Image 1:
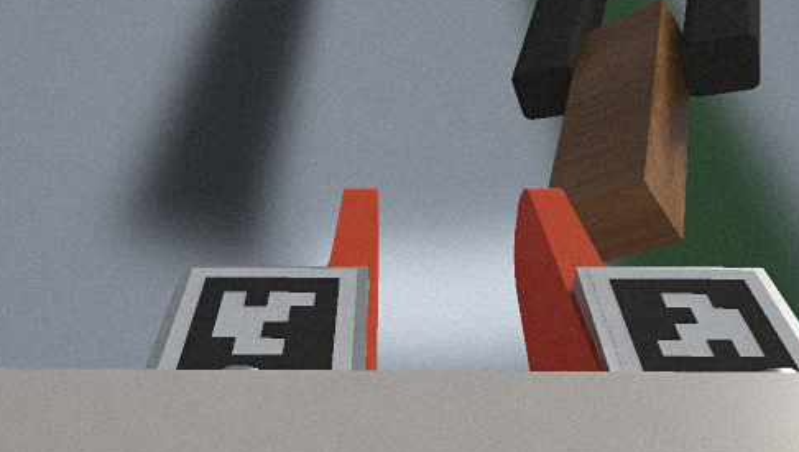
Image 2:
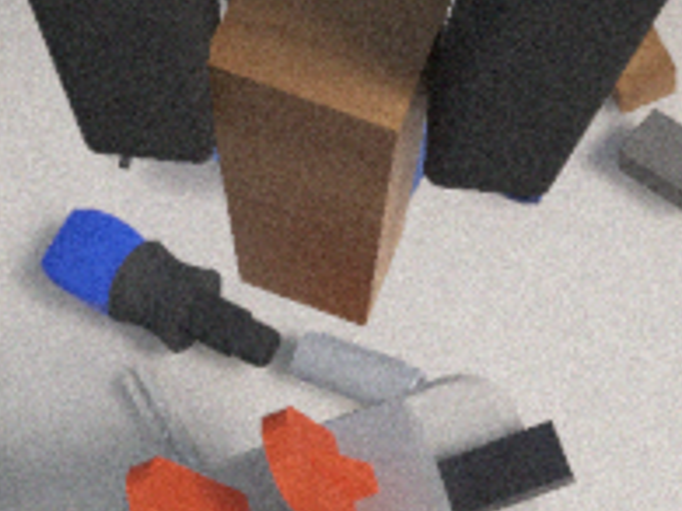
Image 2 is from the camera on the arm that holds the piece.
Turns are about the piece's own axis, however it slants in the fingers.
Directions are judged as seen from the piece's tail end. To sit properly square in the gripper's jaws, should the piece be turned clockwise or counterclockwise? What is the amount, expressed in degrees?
16° counterclockwise
